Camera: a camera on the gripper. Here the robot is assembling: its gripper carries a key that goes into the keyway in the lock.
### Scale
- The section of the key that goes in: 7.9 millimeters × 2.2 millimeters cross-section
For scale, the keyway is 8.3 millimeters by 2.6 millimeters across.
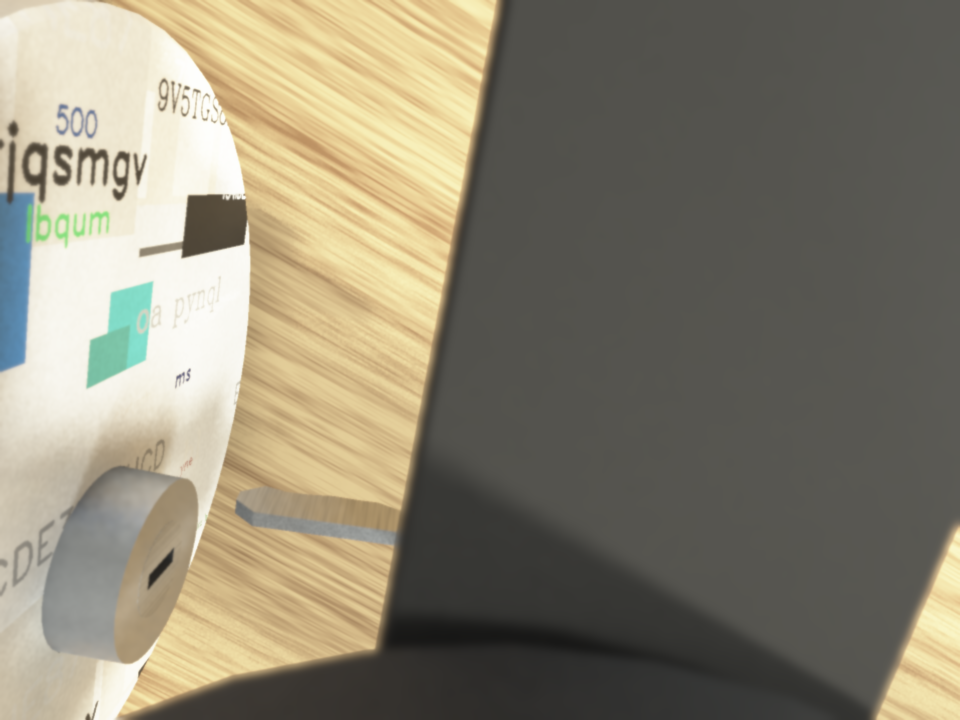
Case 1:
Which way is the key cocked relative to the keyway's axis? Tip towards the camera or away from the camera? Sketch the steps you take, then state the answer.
Tip at (237, 502)
20 mm back along its center line: (378, 521)
If it were straight, that would be at (376, 529)
The difference has a component of 1.1 px away from the camera
At about 0.61 px/mm, that's 1.1 / 0.61 = 1.8 mm
Its rear end leans asin(1.8 / 20) = 5° that way, so its tip points towards the camera
Answer: towards

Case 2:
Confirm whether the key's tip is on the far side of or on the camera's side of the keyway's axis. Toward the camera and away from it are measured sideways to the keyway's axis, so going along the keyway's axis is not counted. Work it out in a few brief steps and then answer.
Tip at (237, 502), keyway at (160, 568)
Gap along the axis ≈ 9.9 mm
Pushed straight in, it lands at (168, 488)
Its miss has a component of 16.5 px towards the camera
Scale that way ≈ 2.38 px/mm
Offset = 16.5 / 2.38 = 6.9 mm
Answer: camera's side

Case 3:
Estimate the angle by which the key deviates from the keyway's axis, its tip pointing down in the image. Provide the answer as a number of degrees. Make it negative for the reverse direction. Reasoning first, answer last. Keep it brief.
Tip at (237, 502)
20 mm back along its center line: (378, 521)
If it were straight, that would be at (376, 529)
The difference has a component of 8.1 px up in the image
At about 7.18 px/mm, that's 8.1 / 7.18 = 1.1 mm
Its rear end leans asin(1.1 / 20) = 3° that way, so its tip points down in the image
Answer: 3

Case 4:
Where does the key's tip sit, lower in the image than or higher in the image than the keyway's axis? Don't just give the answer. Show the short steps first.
Tip at (237, 502), keyway at (160, 568)
Gap along the axis ≈ 9.9 mm
Pushed straight in, it lands at (168, 488)
Its miss has a component of 79.8 px up in the image
Scale that way ≈ 7.35 px/mm
Offset = 79.8 / 7.35 = 10.9 mm
Answer: higher

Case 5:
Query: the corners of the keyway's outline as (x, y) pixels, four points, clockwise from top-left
(174, 546), (172, 561), (146, 591), (148, 574)

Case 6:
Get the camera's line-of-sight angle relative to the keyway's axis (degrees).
72°

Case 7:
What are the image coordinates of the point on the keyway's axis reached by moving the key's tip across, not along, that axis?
(228, 580)
